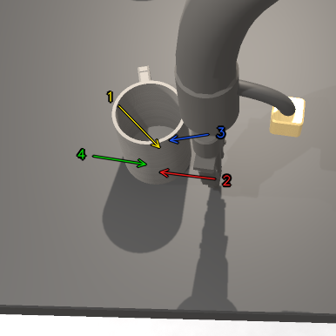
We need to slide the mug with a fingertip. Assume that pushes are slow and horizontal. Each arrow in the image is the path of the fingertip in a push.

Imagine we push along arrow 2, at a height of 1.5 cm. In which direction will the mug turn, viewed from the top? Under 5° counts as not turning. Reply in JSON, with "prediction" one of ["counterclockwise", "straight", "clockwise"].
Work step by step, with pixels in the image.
The push goes from [214, 179] to [160, 172].
In the image, it goes mostly left.
The center of mass is at [153, 131]. Projected to the push's height, it's at [156, 142].
The push's line passes below the center of mass.
Pushing left, below the center of mass, turns it clockwise.
Answer: {"prediction": "clockwise"}
